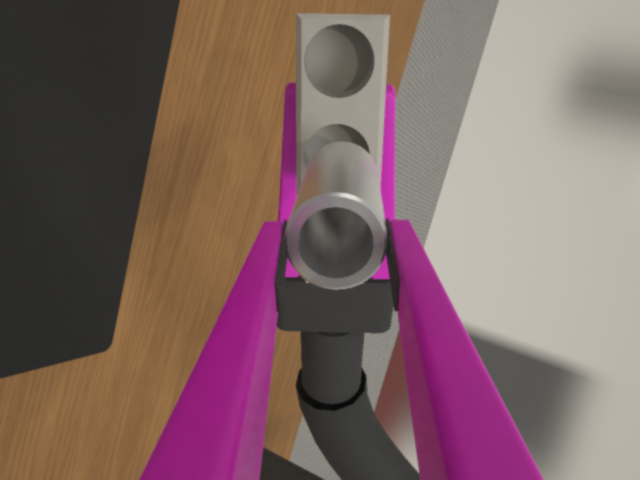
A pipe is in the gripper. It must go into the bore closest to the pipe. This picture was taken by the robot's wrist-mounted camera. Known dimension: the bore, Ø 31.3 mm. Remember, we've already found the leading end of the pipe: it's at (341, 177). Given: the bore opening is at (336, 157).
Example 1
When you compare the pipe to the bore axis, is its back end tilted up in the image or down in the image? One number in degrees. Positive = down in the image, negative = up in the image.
-1
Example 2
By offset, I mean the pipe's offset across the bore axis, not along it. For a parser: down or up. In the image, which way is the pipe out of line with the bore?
down
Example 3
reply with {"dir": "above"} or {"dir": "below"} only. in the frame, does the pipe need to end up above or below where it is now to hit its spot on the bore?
{"dir": "above"}
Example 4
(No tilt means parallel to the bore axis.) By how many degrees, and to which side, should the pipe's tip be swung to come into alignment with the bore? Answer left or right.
2 degrees, left
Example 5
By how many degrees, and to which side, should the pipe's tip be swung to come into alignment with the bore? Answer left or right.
2 degrees, left
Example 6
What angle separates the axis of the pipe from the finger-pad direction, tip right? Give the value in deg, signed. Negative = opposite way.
2
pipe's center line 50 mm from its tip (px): (338, 212)
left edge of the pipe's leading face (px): (306, 176)
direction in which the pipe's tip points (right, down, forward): [0.06, -0.35, 0.94]
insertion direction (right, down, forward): [0.02, -0.37, 0.93]
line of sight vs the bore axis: 13°
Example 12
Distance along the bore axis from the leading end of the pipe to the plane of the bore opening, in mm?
Unclear from nearly end-on: probably 3 to 31 mm. A side view would settle it.
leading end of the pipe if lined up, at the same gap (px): (337, 171)
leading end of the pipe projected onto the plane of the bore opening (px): (341, 162)
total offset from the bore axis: 3.3 mm
